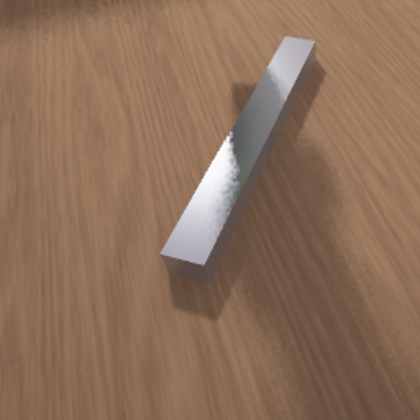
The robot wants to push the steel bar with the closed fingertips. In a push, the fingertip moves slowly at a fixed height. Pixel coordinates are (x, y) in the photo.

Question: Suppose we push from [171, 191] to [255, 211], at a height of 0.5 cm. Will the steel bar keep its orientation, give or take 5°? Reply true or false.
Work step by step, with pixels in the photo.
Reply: In the photo, it goes mostly right.
The center of mass is at [255, 135].
The push's line passes below the center of mass.
Pushing right, below the center of mass, turns it counterclockwise.
Answer: false
